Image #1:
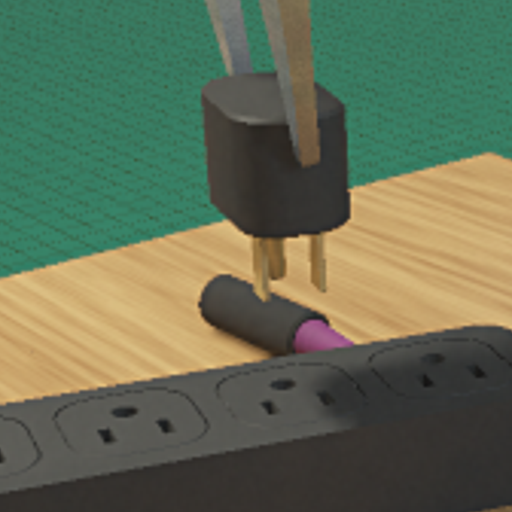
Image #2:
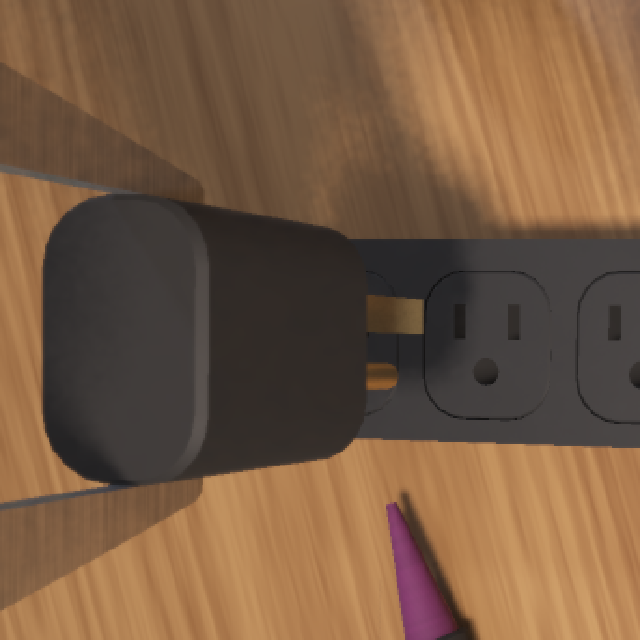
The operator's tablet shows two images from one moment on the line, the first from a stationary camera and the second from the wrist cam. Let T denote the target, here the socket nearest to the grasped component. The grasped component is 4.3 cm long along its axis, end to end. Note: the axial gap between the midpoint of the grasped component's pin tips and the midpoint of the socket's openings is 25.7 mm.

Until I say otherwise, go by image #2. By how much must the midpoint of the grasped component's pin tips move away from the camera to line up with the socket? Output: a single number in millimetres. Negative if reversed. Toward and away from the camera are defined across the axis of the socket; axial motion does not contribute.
0.0
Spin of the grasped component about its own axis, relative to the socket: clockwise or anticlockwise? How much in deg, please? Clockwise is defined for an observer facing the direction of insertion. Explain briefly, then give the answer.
Across its tip, its midline runs from (388, 388) to (389, 299)
Matched to the socket, that would run from (388, 388) to (389, 299)
So it's rolled about 0°
So: 0°
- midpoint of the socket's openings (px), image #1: (291, 394)
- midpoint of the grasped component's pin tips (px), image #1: (283, 285)
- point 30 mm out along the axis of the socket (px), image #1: (283, 267)
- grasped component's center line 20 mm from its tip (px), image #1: (278, 197)
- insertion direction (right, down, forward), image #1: [0.00, 0.91, 0.42]
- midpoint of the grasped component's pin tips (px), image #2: (389, 344)
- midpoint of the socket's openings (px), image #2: (486, 345)
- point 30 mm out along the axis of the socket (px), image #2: (369, 342)
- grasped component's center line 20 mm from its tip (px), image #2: (285, 342)
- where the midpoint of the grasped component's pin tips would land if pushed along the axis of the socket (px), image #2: (486, 346)
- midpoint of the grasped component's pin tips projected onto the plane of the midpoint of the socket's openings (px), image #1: (290, 393)
